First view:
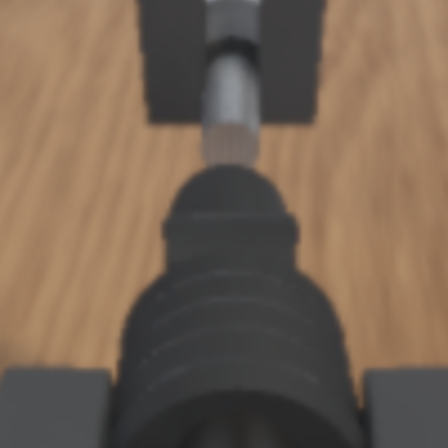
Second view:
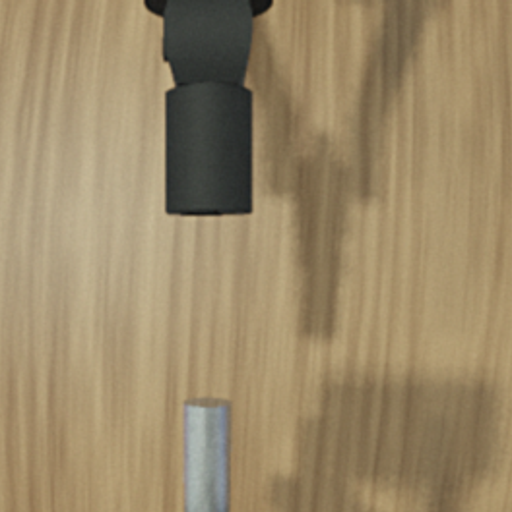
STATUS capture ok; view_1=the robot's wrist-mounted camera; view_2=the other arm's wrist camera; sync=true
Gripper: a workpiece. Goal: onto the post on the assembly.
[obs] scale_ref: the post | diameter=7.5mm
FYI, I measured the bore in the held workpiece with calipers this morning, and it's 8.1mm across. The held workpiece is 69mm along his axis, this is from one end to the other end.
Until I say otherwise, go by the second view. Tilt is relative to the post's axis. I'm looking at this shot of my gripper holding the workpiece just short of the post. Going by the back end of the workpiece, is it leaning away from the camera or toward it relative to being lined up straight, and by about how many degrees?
Toward the camera, 2°
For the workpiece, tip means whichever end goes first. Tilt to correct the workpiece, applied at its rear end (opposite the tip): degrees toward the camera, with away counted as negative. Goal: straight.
-2°
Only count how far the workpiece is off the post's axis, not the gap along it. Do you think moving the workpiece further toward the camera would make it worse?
Yes
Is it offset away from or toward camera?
Toward
